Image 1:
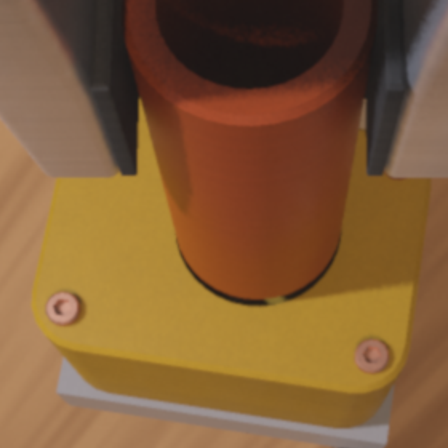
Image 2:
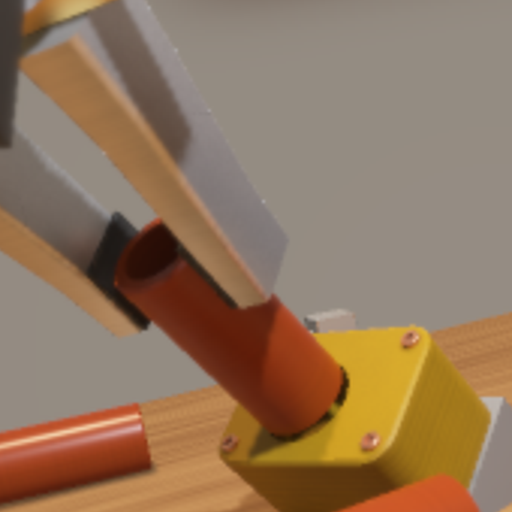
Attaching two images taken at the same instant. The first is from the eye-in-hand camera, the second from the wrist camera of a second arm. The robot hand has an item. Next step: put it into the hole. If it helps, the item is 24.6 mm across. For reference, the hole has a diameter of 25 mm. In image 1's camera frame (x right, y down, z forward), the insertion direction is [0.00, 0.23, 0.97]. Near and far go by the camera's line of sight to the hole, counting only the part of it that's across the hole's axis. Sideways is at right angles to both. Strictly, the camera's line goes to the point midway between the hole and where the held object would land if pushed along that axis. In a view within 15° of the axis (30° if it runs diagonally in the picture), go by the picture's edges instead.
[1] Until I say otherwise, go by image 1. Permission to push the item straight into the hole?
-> Yes. It's lined up and straight, so slide it straight in.
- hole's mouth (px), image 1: (258, 226)
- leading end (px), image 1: (258, 219)
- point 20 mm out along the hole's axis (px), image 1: (256, 174)
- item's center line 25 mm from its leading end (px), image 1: (255, 147)
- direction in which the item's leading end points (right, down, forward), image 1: [0.00, 0.24, 0.97]
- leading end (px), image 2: (300, 394)
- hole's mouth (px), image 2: (307, 400)
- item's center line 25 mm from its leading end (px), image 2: (242, 335)
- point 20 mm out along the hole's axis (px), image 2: (262, 354)
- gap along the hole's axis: 3 mm
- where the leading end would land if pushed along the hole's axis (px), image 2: (307, 401)
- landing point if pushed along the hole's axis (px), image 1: (258, 226)
